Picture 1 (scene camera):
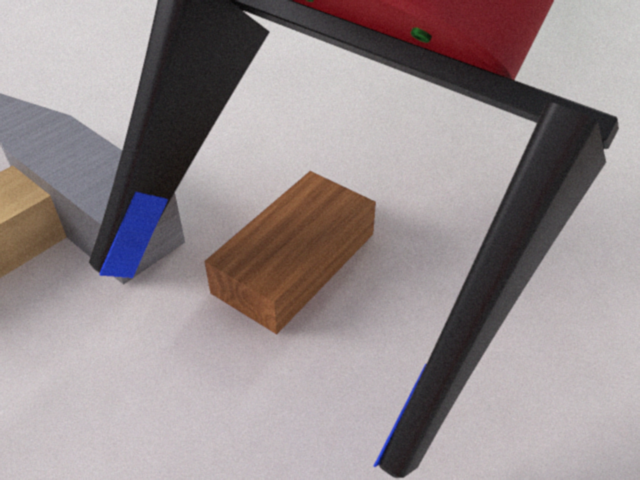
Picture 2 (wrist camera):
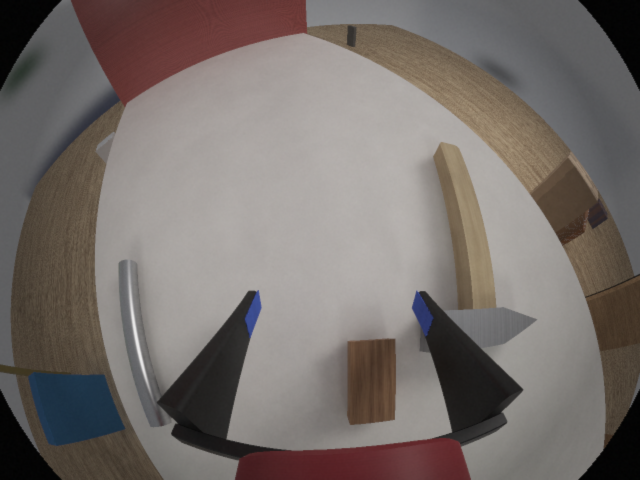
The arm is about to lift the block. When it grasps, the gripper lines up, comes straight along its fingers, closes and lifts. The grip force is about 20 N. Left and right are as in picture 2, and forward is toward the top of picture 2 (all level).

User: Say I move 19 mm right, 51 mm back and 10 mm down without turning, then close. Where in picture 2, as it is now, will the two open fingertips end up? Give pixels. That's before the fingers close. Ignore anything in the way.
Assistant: (290, 376) and (435, 368)

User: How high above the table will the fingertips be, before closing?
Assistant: 13 mm

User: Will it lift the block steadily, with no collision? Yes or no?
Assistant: Yes

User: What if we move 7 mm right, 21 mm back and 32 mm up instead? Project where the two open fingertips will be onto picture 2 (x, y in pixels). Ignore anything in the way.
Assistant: (254, 331) and (451, 326)

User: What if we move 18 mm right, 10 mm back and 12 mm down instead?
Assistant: (290, 316) and (430, 312)
